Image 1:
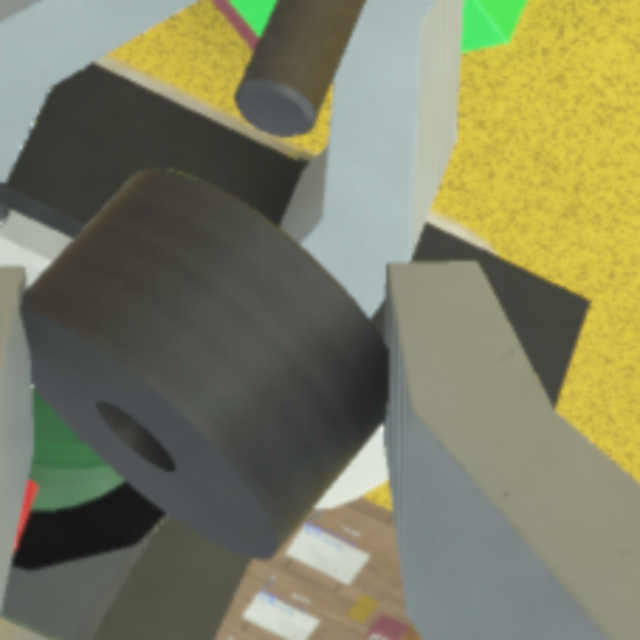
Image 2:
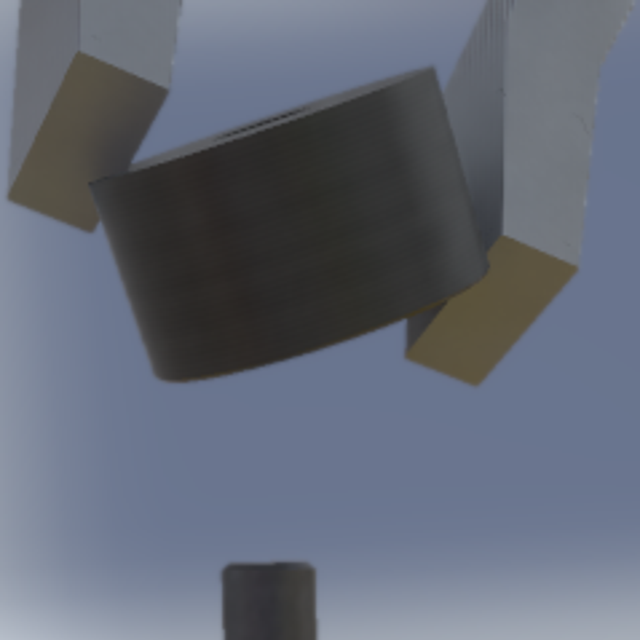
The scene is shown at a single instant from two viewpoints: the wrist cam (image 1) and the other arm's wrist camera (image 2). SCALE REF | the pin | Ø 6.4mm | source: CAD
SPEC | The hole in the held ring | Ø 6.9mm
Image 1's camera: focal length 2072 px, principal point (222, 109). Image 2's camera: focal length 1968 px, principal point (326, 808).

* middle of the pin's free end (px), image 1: (272, 113)
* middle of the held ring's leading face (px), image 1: (263, 291)
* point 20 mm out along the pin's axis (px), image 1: (178, 331)
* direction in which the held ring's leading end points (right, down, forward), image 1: [0.63, -0.68, 0.37]
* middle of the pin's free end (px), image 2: (268, 562)
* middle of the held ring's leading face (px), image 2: (321, 323)
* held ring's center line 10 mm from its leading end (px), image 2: (275, 176)
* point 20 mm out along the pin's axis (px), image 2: (260, 257)
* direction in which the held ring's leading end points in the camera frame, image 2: [0.30, 0.89, 0.35]
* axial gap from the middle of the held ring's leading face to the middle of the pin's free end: 16 mm
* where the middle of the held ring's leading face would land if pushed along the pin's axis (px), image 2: (326, 560)
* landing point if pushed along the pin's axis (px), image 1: (334, 117)
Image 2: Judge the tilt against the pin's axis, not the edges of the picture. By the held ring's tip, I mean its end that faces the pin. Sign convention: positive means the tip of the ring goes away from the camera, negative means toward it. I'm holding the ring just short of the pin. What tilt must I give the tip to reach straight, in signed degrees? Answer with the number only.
-13
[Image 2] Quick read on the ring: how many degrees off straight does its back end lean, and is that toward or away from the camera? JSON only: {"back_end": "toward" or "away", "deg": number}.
{"back_end": "toward", "deg": 13}
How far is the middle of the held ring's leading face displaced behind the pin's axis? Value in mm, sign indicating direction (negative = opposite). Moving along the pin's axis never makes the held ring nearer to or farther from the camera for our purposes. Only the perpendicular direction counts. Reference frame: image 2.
3
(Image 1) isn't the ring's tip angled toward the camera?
yes
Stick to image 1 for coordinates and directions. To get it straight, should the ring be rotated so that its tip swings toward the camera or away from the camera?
Away from the camera
